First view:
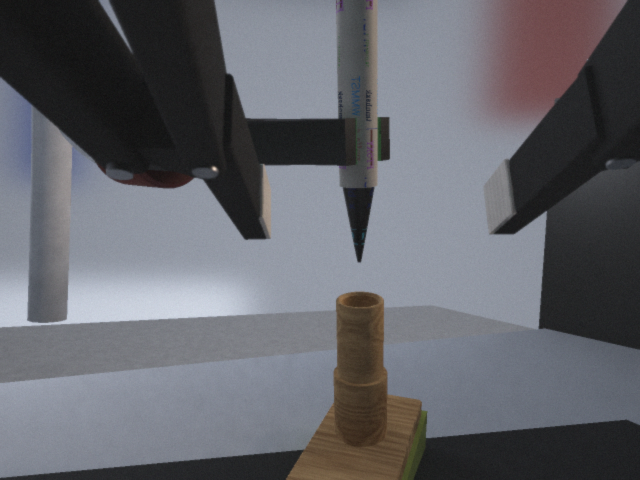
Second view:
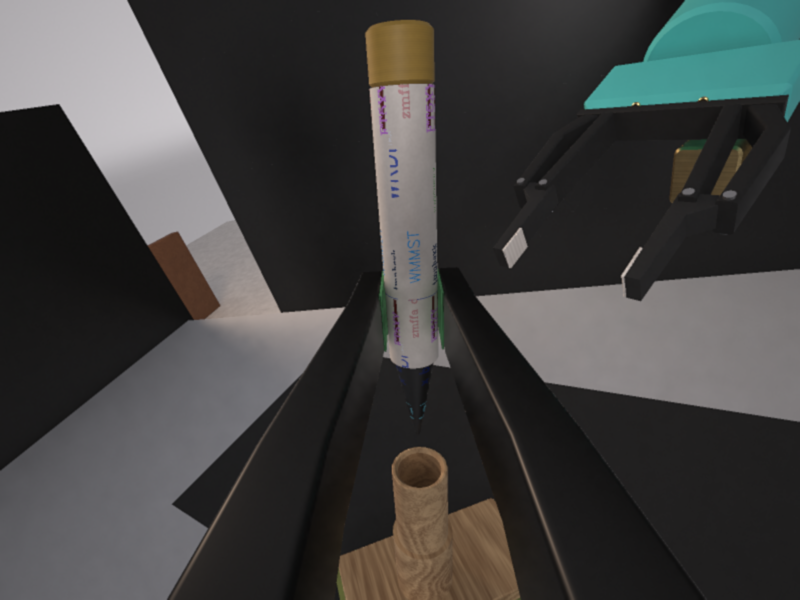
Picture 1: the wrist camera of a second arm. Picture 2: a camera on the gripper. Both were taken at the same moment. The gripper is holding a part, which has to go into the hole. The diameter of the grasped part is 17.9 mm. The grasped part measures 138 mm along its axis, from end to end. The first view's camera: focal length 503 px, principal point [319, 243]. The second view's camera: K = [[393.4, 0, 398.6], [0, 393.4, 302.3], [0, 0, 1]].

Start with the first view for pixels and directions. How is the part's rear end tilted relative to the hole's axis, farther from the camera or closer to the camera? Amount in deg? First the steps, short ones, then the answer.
If it were straight, the part would be seen about 74° from end-on
It's seen about 73° from end-on
Its rear end leans 74 - 73 = 1° closer to the camera, so its leading end points farther from the camera
=> 1° closer
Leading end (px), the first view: [359, 262]
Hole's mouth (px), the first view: [359, 299]
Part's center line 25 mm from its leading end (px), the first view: [358, 211]
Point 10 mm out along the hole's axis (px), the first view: [359, 280]
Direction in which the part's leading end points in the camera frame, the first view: [0.03, 0.97, 0.25]
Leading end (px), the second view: [417, 433]
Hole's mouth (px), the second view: [419, 467]
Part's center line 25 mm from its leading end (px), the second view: [415, 382]
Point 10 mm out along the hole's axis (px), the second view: [418, 449]
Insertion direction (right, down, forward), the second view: [0.06, 0.91, 0.42]
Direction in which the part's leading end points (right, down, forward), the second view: [0.05, 0.91, 0.42]
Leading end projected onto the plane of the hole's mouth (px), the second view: [419, 467]
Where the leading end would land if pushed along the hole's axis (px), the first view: [359, 299]
